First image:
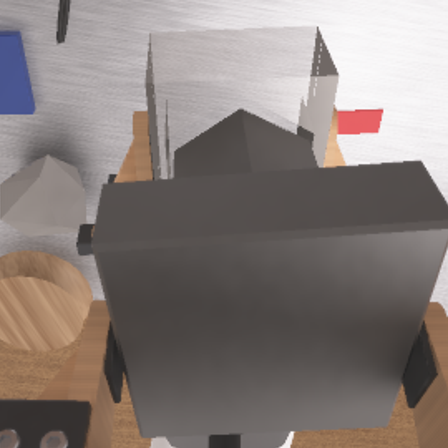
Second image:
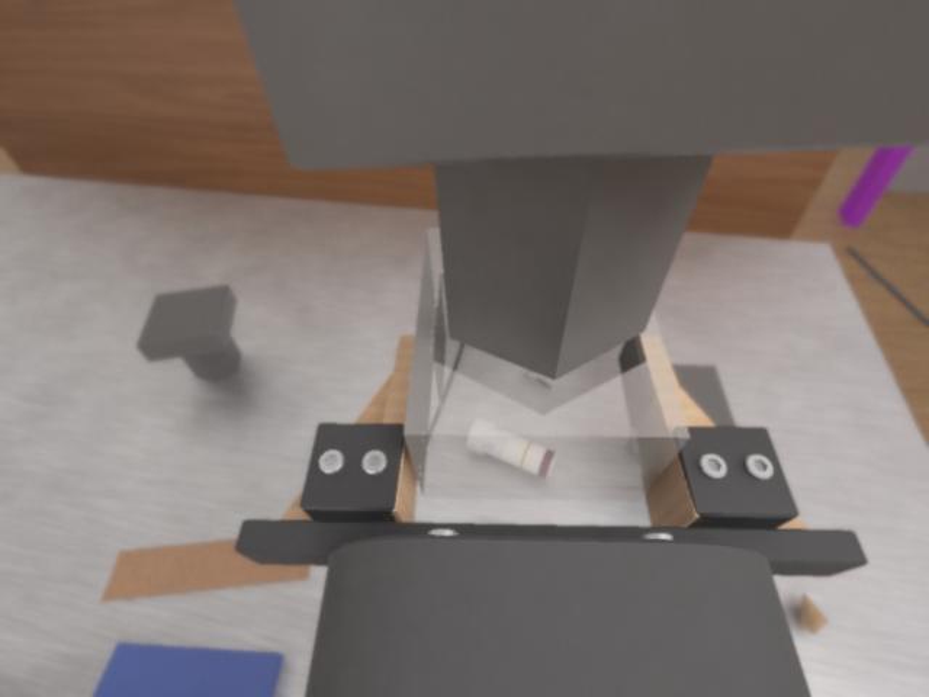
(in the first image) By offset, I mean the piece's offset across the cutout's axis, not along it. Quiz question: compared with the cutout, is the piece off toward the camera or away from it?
Toward it

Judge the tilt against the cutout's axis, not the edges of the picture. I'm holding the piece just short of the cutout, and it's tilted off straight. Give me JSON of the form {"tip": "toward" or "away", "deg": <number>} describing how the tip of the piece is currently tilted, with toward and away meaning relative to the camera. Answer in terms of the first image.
{"tip": "away", "deg": 3}

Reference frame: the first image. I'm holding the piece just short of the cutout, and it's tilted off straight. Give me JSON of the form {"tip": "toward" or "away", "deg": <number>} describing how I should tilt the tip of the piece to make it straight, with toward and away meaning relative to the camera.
{"tip": "toward", "deg": 3}

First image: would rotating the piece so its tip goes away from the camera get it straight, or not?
no

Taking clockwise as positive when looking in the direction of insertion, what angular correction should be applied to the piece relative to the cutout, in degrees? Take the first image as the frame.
3°

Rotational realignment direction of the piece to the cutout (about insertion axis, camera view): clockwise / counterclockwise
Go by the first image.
clockwise

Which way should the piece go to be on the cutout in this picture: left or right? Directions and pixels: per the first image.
left

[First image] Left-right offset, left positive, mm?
-0.8 mm

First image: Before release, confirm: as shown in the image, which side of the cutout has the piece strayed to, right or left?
Right
